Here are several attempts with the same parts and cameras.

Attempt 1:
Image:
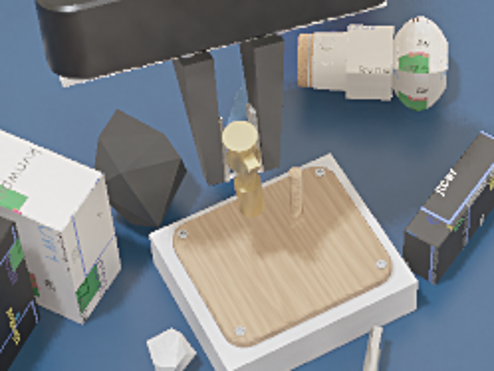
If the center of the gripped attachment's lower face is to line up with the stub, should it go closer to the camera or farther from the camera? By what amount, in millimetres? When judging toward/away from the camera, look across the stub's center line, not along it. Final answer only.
farther, 16.1 mm

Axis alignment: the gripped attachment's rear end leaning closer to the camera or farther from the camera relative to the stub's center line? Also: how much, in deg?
closer, 8°

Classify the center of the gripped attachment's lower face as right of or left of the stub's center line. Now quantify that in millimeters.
left, 17.7 mm

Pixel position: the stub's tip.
(295, 172)

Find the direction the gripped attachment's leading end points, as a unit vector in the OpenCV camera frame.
[0.04, 0.53, 0.85]

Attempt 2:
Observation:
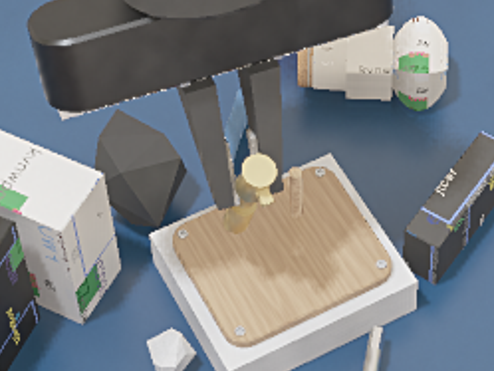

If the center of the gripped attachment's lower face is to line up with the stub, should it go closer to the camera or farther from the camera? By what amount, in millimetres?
farther, 22.5 mm

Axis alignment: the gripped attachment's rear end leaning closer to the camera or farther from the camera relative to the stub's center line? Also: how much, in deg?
closer, 16°

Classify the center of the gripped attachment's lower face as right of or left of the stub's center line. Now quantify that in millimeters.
left, 24.3 mm

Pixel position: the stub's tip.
(295, 172)

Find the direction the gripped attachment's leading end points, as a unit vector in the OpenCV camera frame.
[-0.20, 0.41, 0.89]

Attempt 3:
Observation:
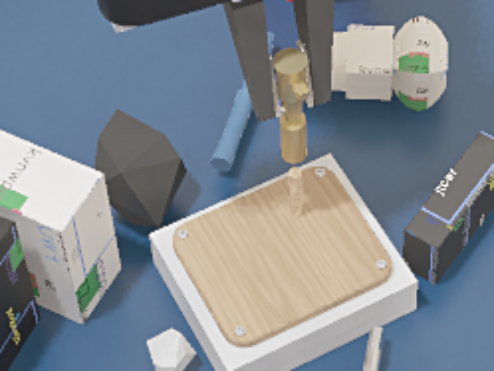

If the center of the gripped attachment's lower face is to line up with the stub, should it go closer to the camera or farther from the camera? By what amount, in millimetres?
0.0 mm

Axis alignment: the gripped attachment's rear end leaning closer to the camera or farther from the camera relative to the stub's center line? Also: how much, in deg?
0°

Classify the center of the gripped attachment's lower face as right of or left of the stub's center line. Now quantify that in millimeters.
0.0 mm

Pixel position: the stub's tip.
(295, 172)

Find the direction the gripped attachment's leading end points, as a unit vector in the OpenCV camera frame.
[0.01, 0.64, 0.77]
